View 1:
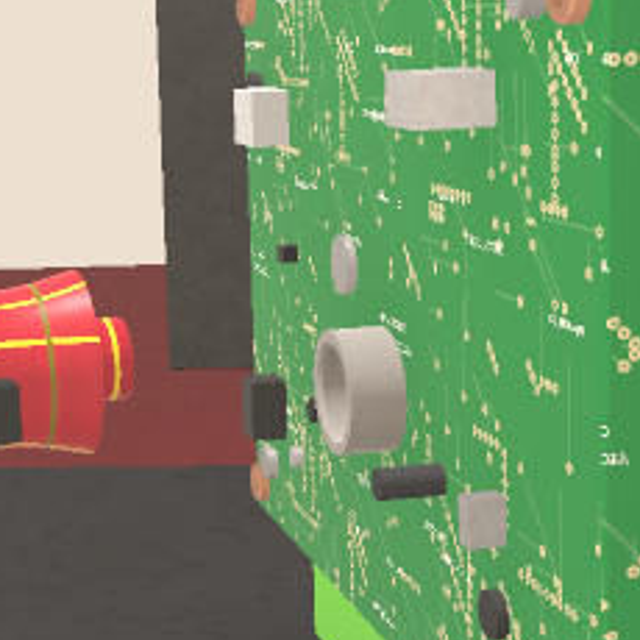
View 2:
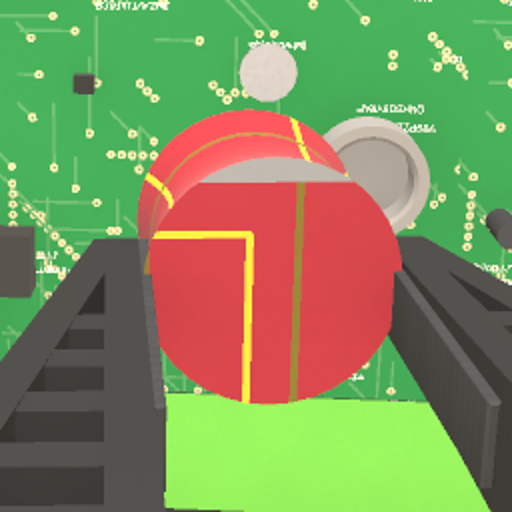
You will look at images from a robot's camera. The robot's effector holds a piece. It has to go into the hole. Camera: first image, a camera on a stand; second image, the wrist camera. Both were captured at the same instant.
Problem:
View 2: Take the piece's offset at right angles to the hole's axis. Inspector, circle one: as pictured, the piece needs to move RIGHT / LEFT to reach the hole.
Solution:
Right
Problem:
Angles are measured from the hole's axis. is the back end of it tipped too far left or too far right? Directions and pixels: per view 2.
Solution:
right
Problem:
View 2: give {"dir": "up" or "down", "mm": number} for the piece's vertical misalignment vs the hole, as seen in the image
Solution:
{"dir": "up", "mm": 2.7}
